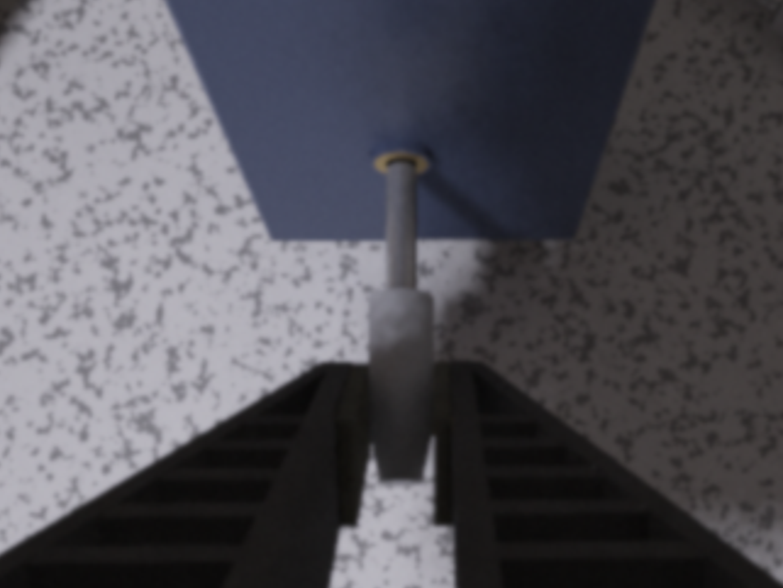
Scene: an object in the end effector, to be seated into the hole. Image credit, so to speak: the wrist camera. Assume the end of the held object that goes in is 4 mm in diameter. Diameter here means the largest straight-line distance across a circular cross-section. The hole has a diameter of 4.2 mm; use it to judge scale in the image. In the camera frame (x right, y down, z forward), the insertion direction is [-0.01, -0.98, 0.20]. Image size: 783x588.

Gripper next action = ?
It's lined up and straight, so slide it straight in.

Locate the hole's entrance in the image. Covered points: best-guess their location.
(401, 164)

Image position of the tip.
(401, 165)

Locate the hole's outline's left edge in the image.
(385, 164)

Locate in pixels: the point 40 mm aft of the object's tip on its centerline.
(400, 470)

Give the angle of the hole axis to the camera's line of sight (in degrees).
65 degrees

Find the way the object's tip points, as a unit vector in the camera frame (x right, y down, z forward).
[-0.01, -0.98, 0.20]

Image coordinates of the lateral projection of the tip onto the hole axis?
(401, 165)

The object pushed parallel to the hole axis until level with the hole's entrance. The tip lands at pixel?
(401, 164)

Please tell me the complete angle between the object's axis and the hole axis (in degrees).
0 degrees
